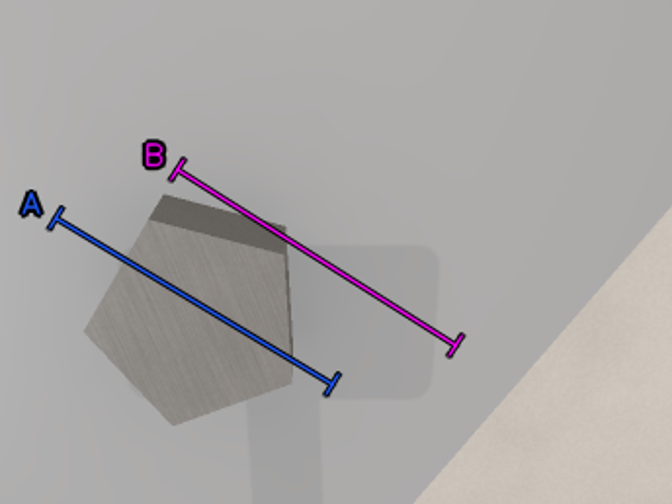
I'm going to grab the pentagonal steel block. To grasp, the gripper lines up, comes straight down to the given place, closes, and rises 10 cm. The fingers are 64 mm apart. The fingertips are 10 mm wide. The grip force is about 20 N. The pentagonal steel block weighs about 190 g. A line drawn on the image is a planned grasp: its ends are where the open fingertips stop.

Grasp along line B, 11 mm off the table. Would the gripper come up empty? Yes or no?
Yes
